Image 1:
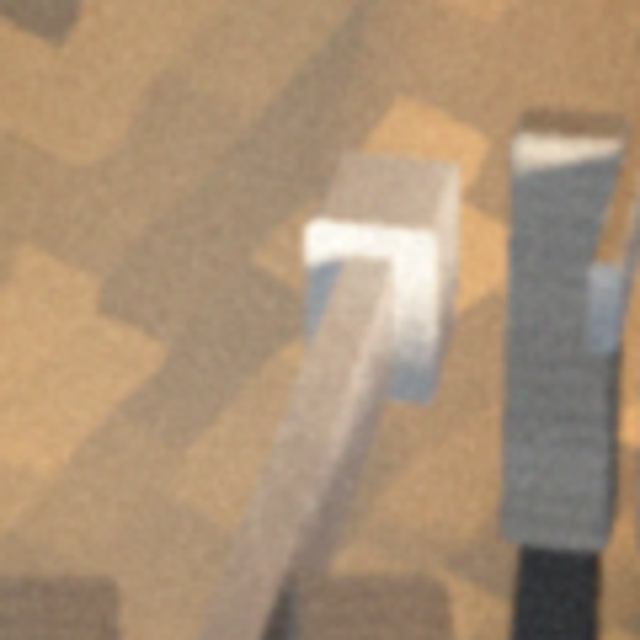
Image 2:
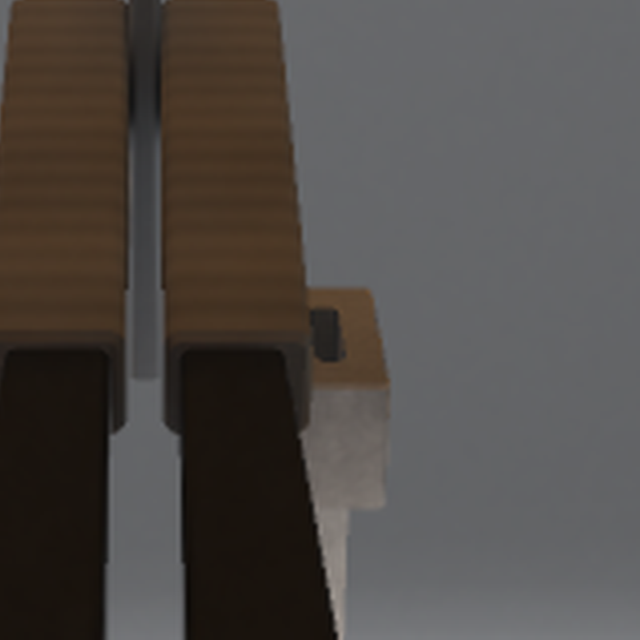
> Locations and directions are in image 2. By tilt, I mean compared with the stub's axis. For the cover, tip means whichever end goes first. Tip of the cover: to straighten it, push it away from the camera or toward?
Toward

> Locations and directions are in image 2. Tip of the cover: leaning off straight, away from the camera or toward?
Away

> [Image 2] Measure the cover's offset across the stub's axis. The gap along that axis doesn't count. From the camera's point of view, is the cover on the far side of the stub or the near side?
The far side

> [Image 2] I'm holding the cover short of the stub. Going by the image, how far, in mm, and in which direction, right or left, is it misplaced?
15 mm, right

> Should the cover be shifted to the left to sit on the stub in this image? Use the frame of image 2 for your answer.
Yes
